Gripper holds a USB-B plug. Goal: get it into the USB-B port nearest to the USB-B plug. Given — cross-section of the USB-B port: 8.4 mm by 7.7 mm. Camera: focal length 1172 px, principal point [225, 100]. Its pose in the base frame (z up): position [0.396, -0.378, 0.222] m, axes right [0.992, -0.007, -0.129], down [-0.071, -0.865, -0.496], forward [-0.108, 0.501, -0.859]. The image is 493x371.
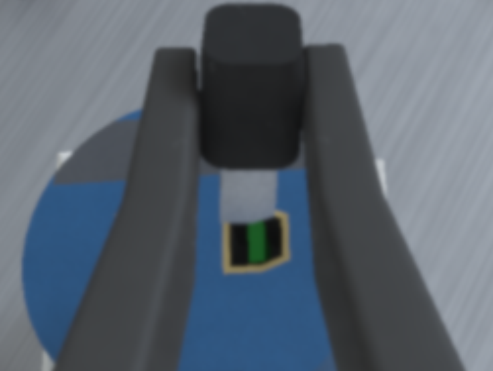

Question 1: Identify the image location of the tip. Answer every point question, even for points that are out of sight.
[247, 201]
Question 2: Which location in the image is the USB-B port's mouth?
[255, 238]
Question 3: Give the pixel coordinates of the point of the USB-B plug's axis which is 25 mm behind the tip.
[252, 61]
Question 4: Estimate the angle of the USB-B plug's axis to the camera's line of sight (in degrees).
42.7 deg
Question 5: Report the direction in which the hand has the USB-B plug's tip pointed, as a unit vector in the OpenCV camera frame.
[-0.01, 0.74, 0.67]
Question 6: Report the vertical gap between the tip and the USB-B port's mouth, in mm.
11 mm
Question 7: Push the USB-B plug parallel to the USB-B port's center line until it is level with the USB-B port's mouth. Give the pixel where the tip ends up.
[255, 234]
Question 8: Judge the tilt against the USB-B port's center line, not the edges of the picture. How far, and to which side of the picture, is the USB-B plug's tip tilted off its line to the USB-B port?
11.6° to the left
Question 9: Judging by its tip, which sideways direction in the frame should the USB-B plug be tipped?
Right
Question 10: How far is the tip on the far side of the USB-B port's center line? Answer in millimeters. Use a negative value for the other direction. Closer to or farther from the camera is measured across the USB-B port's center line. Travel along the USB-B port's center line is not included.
1
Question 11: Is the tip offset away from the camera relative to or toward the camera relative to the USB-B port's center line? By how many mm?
away, 1 mm
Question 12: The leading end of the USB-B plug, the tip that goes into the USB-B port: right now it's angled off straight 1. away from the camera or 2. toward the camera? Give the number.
2
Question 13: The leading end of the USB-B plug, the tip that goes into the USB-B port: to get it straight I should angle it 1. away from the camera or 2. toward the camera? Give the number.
1
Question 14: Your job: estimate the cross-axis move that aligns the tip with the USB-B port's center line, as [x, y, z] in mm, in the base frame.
[0.0, -0.6, 0.0]
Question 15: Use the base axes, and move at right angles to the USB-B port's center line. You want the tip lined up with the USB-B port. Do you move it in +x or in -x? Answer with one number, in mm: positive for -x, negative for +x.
0
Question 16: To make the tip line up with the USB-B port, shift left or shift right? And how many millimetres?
0 mm
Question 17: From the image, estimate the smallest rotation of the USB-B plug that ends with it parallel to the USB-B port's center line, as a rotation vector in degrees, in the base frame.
[18, -8, 0]
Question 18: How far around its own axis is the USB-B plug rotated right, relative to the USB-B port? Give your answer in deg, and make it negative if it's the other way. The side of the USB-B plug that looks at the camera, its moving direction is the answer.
0.9
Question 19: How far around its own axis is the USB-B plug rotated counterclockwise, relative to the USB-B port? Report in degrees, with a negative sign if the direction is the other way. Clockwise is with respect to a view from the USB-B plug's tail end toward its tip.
0.9
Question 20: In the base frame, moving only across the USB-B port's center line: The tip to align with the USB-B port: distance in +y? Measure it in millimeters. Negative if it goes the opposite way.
-1
